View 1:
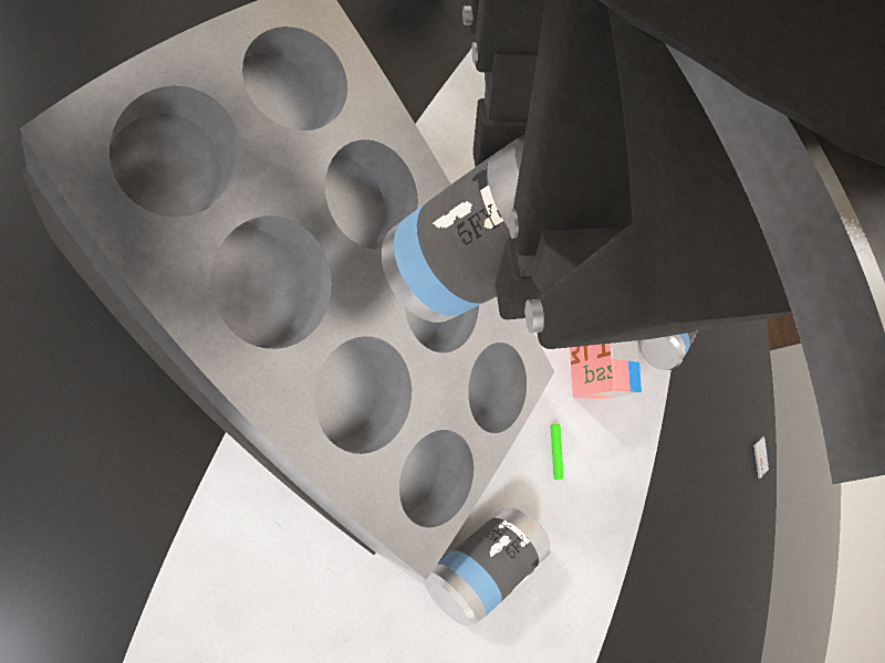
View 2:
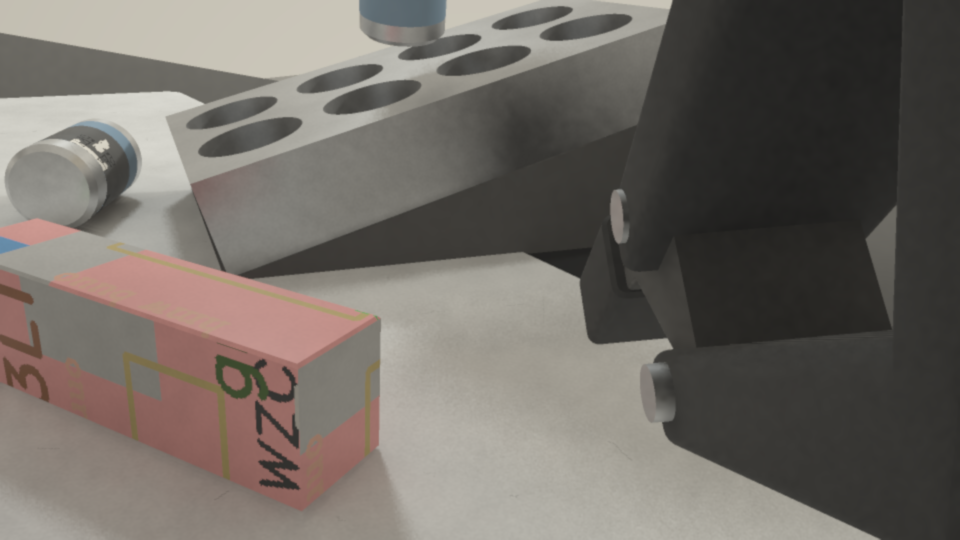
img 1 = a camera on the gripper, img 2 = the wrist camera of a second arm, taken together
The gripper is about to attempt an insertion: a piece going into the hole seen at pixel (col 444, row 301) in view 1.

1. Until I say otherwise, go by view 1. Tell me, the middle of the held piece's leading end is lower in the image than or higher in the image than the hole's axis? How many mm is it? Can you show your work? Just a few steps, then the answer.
Leading end at (420, 274), hole at (444, 301)
Gap along the axis ≈ 13.9 mm
Pushed straight in, it lands at (388, 278)
Its miss has a component of 27.8 px toward the top of the picture
Scale that way ≈ 3.29 px/mm
Offset = 27.8 / 3.29 = 8.4 mm
So: 8.4 mm higher
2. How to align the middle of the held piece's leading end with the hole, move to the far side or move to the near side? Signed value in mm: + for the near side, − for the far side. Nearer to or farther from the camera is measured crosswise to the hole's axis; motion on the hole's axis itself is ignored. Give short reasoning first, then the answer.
View 1: leading end at (420, 274), hole at (444, 301)
View 2: leading end at (402, 33), hole at (372, 96)
Let g be the gap along the axis, d the offset away from view 1's camera, and s the offset downward in view 1
s ≈ -8.5 mm
In view 1 it looks -5.8 mm out along the axis: 0.69 g + 0.72 d + 0.03 s = -5.8
In view 2 it looks 17.4 mm out along the axis: 0.97 g - 0.22 d + 0.08 s = 17.4
Solving: g = 13.9 mm, d = -21.0 mm
So: -21.0
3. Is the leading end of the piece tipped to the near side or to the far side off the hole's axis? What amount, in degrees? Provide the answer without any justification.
4° to the near side
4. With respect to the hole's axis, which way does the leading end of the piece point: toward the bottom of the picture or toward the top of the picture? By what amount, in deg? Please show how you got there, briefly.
Leading end at (420, 274)
20 mm back along its center line: (473, 241)
If it were straight, that would be at (475, 266)
The difference has a component of 25.5 px toward the top of the picture
At about 4.15 px/mm, that's 25.5 / 4.15 = 6.1 mm
Its tail end leans asin(6.1 / 20) = 18° that way, so its leading end points toward the bottom of the picture
So: 18° down
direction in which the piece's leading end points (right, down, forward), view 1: [-0.68, 0.32, 0.66]
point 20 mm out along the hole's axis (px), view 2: (354, 35)
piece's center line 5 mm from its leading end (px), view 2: (402, 19)
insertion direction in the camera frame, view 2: [0.21, 0.86, 0.46]
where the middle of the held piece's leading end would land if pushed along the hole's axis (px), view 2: (412, 73)
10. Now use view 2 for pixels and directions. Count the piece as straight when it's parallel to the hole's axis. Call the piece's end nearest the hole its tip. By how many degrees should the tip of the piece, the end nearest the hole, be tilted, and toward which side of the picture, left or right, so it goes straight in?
15° to the right
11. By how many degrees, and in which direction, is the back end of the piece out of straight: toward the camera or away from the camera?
10°, toward the camera
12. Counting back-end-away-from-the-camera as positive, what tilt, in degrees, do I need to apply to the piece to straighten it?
10 degrees
